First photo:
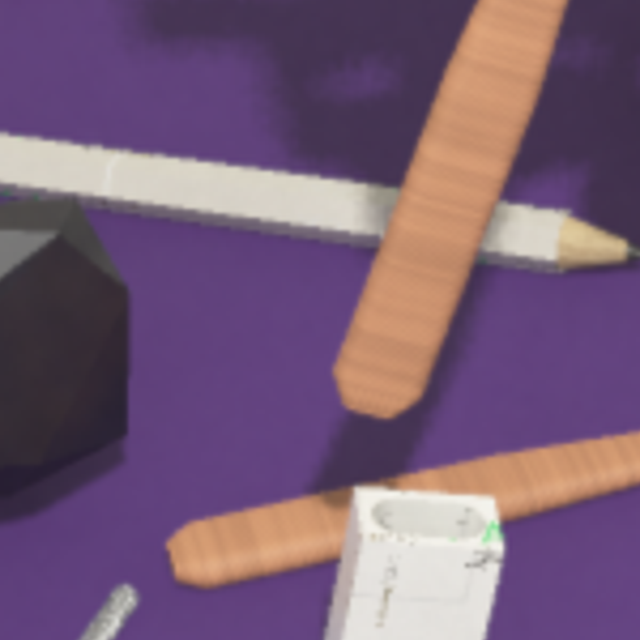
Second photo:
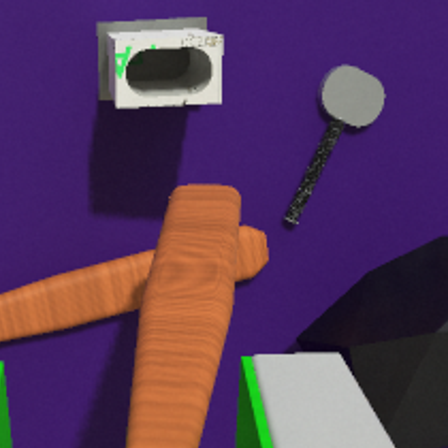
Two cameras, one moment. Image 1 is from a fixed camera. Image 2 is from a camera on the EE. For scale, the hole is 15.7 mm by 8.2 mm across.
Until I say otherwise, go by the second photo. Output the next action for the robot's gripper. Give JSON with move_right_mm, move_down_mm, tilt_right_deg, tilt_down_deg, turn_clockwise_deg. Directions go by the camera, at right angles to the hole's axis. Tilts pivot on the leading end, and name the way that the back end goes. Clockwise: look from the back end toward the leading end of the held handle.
{"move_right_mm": -7.7, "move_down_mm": -21.3, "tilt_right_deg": 10, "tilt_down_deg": -7, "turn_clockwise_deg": -1}

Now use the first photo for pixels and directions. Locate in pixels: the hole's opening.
(428, 518)

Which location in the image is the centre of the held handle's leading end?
(368, 408)

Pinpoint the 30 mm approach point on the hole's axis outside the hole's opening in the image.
(467, 334)

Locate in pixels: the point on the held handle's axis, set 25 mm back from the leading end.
(427, 252)

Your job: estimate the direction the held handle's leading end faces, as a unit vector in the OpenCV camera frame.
[-0.35, 0.87, 0.34]

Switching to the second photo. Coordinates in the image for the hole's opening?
(169, 72)

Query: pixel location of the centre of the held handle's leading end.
(206, 193)

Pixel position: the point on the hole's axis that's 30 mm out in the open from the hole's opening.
(187, 86)

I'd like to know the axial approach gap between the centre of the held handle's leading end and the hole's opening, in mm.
2.0

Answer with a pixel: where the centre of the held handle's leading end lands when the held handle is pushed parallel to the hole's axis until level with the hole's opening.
(204, 191)

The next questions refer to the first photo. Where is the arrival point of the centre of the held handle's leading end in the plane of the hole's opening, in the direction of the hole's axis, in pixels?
(365, 420)
